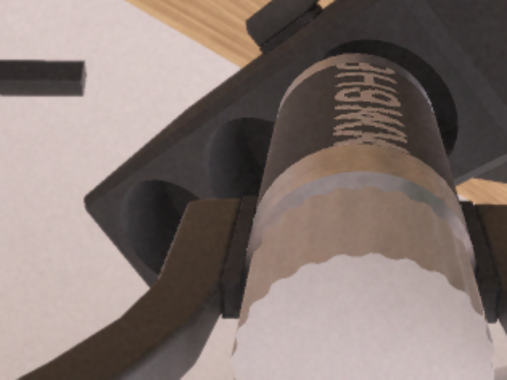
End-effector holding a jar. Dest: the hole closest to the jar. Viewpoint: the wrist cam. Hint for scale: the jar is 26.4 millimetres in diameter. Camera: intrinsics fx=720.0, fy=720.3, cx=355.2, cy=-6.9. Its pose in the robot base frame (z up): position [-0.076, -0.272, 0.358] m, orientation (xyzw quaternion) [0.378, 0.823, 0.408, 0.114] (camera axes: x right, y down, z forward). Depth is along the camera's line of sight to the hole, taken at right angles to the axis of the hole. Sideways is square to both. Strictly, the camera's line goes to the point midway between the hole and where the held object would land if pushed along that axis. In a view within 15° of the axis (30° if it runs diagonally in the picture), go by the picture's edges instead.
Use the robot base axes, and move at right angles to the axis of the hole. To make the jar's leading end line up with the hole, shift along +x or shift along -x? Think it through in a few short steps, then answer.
Move right ≈ 2.3 mm, along [-0.31, 0.73, 0.60]
Move to the far side ≈ -1.4 mm, along [0.95, 0.24, 0.20]
x: 2.3 × -0.31 + -1.4 × 0.95 = -2.0 mm
Answer: -x
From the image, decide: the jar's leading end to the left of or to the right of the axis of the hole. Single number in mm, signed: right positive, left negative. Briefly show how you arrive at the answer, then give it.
Leading end at [355, 123], hole at [379, 113]
Gap along the axis ≈ 4.5 mm
Pushed straight in, it lands at [364, 110]
Its miss has a component of 13.6 px left
Scale that way ≈ 5.79 px/mm
Offset = 13.6 / 5.79 = 2.3 mm
Answer: -2.3
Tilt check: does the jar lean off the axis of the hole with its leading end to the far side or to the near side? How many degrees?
far side, 18 degrees
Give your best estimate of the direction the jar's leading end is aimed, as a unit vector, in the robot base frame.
[0.36, 0.46, -0.81]
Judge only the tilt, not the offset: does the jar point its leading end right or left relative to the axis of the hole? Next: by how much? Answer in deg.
left, 15 degrees
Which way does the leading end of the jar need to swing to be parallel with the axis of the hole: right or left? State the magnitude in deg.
right, 15 degrees
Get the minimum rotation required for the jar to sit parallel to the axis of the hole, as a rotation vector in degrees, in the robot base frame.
[9, 16, 13]
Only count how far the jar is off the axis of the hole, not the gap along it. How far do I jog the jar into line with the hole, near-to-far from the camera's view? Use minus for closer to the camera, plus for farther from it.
-1.4 mm
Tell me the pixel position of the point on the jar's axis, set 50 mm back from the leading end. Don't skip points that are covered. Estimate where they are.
[361, 330]
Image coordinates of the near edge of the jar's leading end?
[387, 68]
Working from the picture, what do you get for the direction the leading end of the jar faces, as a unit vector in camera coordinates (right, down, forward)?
[-0.01, -0.25, 0.97]
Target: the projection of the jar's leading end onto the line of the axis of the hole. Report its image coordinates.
[370, 126]
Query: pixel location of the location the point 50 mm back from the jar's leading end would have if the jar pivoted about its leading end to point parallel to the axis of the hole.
[189, 352]
